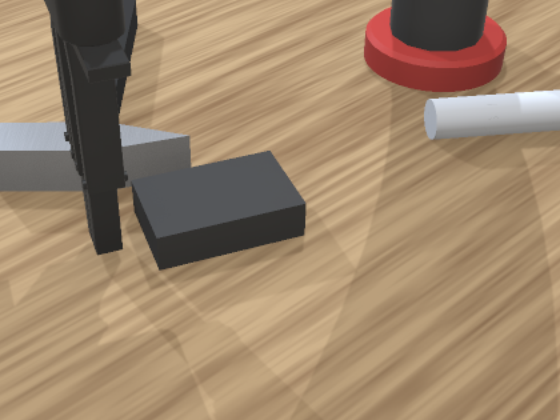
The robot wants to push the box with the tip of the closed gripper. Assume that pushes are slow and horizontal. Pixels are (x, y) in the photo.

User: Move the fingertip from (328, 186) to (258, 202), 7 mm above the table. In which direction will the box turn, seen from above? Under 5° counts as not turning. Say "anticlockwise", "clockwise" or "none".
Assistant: none

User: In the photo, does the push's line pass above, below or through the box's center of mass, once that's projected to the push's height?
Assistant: Through it

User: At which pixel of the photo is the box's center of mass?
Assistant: (217, 207)

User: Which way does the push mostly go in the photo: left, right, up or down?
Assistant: left
